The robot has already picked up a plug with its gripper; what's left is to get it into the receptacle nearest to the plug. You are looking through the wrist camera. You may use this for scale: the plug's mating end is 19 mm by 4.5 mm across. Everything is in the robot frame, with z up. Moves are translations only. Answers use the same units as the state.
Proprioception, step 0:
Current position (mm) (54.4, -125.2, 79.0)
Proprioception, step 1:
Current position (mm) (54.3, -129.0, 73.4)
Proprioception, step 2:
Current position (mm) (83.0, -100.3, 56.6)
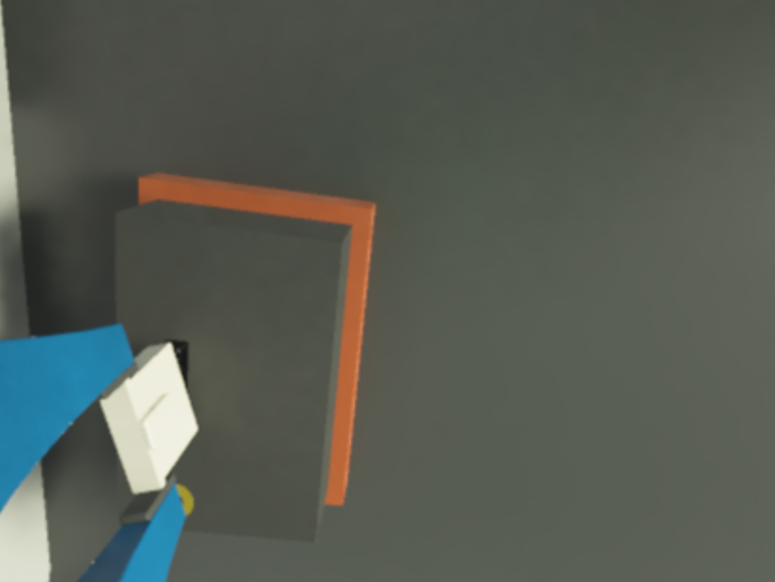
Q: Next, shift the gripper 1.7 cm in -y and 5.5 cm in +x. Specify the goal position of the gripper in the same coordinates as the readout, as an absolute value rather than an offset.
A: (138.0, -117.3, 56.6)
